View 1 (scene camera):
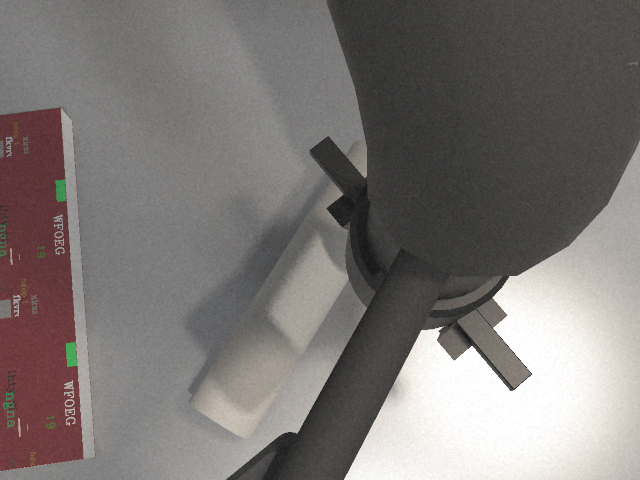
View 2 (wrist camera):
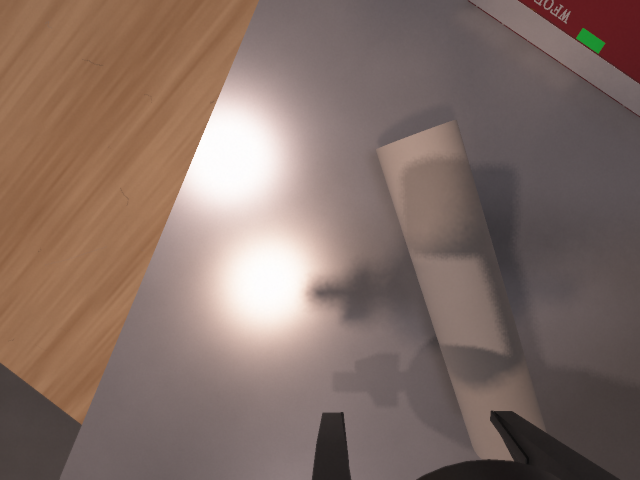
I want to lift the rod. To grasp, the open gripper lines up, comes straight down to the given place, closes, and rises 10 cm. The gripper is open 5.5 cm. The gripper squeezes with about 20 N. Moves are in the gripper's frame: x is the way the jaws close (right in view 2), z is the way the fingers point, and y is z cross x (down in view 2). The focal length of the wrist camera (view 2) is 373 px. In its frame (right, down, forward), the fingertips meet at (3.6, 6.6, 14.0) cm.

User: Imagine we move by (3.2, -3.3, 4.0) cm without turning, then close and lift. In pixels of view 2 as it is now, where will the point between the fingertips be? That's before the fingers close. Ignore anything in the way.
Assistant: (464, 297)

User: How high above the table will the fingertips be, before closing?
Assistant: 1.9 cm

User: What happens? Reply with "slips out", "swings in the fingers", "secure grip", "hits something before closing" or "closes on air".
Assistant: secure grip

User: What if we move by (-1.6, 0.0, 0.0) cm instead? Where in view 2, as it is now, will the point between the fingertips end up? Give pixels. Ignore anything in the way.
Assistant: (373, 416)

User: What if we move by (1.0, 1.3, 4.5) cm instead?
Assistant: (411, 382)
